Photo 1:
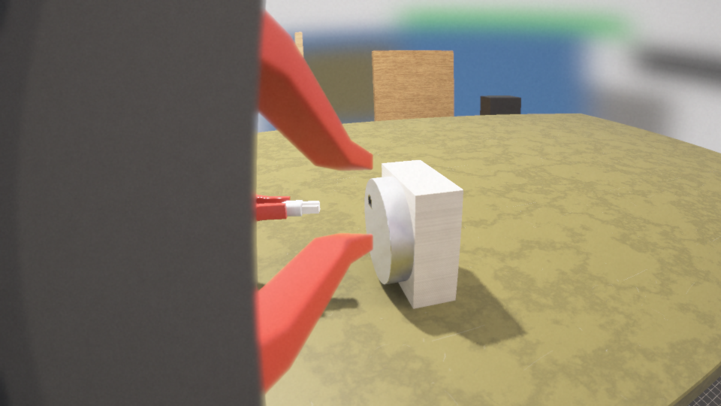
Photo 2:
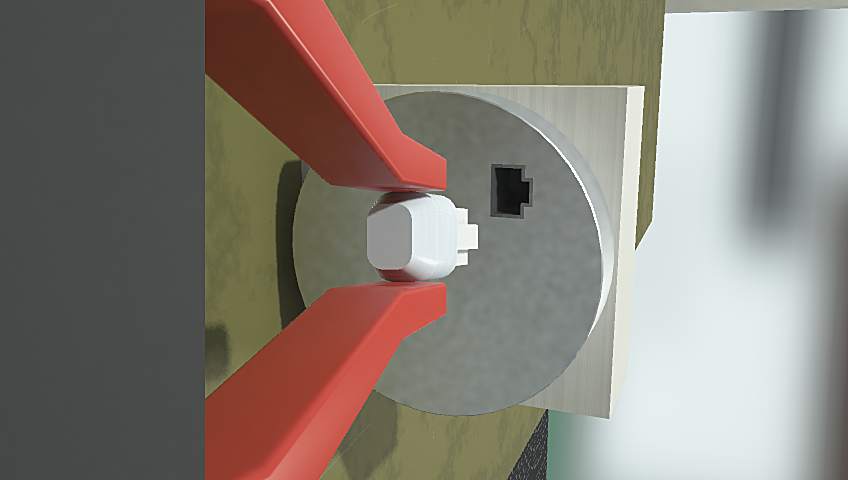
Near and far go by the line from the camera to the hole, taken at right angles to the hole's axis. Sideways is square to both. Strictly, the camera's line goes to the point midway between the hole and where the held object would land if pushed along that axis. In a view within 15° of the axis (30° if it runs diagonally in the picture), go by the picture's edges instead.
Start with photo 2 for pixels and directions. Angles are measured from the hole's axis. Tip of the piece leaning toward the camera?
No

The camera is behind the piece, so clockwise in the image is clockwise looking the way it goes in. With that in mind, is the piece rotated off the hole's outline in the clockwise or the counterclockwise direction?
It's rotated off in the counterclockwise direction.

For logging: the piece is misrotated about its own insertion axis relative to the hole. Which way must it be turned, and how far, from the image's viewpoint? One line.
clockwise 4 degrees

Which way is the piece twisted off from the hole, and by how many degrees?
Counterclockwise, 4°

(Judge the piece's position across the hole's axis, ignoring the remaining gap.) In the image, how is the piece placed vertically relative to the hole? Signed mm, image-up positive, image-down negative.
-3.6 mm

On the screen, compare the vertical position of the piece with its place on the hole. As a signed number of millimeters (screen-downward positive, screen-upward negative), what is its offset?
+3.6 mm

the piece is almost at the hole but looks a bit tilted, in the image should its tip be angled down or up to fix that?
its tip should be angled up.
